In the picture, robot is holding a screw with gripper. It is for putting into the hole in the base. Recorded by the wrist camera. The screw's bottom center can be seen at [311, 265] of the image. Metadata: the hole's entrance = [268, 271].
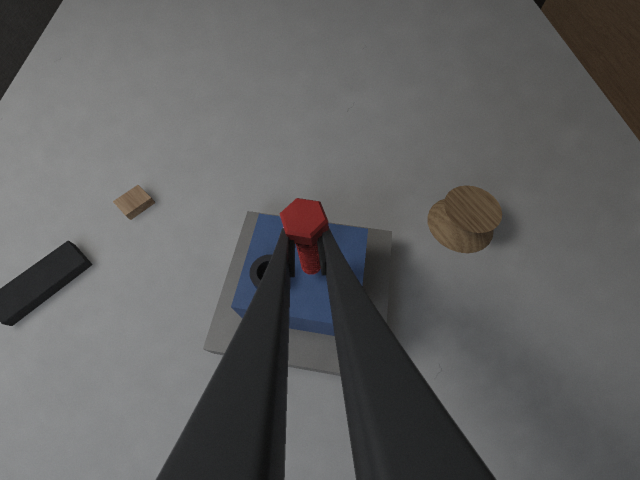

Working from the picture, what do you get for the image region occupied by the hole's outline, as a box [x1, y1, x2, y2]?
[256, 260, 279, 282]

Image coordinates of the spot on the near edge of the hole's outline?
[270, 282]

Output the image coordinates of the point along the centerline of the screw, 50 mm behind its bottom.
[304, 220]

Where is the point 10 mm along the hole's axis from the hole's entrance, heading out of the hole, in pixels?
[265, 264]

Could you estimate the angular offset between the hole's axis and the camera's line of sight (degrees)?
24°

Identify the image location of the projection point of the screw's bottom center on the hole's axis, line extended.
[268, 271]

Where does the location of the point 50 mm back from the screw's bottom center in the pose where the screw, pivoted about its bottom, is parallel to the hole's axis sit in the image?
[308, 220]

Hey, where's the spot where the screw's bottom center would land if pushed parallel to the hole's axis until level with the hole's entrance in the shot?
[311, 265]

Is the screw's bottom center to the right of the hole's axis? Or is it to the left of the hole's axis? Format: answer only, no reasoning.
right

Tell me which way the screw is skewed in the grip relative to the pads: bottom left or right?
right

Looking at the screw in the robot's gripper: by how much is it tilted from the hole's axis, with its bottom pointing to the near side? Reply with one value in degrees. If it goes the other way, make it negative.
+1

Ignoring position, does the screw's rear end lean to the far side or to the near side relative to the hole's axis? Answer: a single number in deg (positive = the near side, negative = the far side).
-1
